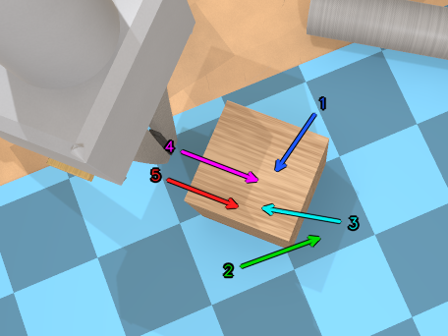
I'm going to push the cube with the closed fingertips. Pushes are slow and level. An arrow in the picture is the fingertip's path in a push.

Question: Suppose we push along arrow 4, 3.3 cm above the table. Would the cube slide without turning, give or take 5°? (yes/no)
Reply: yes
